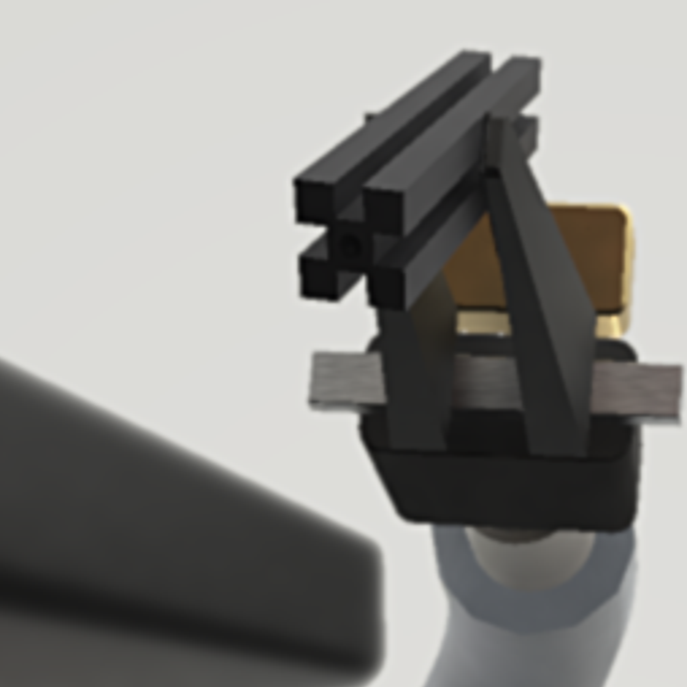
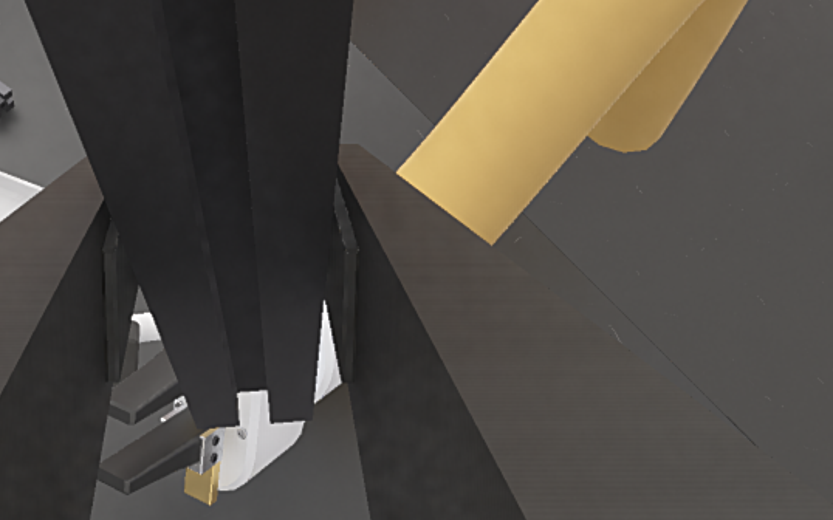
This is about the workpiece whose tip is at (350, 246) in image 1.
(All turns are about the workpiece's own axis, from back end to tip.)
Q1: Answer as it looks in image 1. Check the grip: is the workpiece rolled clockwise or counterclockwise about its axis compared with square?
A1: Clockwise

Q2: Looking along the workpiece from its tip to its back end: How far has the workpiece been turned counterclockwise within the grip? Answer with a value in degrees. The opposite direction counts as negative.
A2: -3.8
